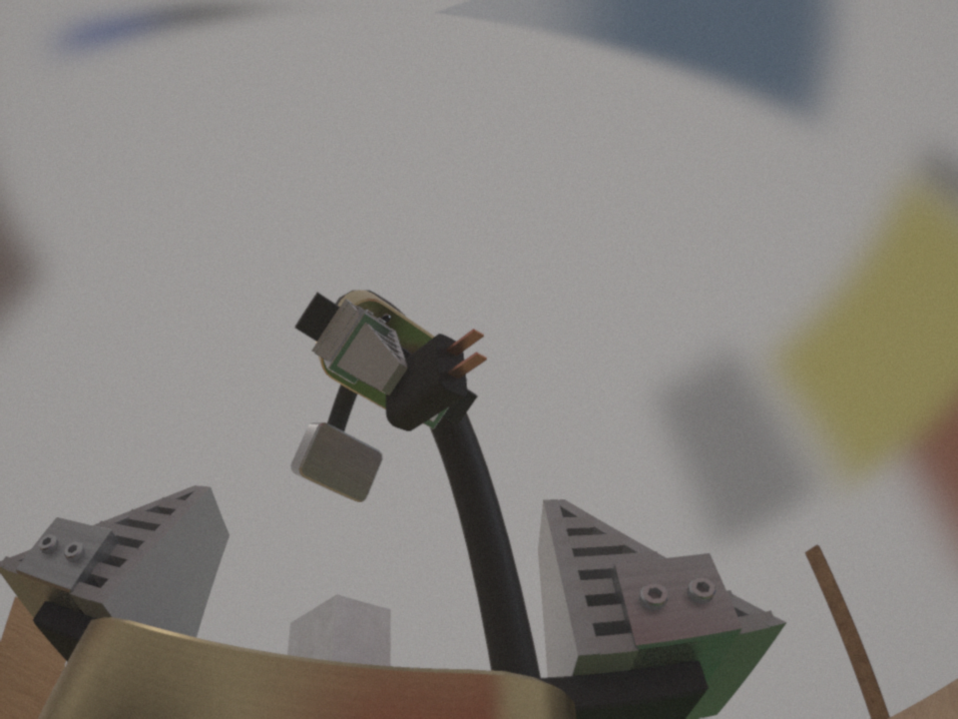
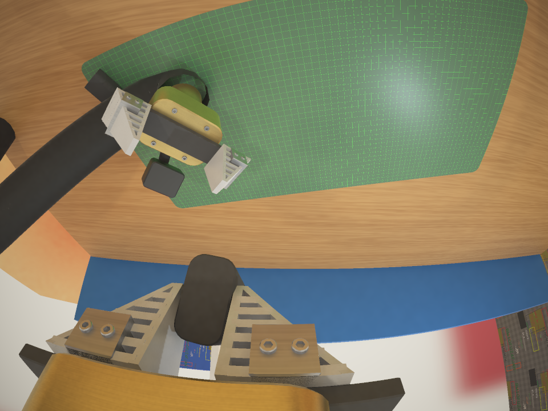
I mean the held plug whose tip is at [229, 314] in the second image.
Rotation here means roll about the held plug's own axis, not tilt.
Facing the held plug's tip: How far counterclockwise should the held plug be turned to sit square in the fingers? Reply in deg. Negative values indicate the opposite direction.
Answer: -10.3
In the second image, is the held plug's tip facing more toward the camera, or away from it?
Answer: away
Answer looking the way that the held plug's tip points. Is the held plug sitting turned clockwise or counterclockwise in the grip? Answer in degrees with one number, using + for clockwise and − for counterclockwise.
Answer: 10.3
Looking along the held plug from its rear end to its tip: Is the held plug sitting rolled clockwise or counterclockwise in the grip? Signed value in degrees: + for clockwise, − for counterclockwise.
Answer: 10.3
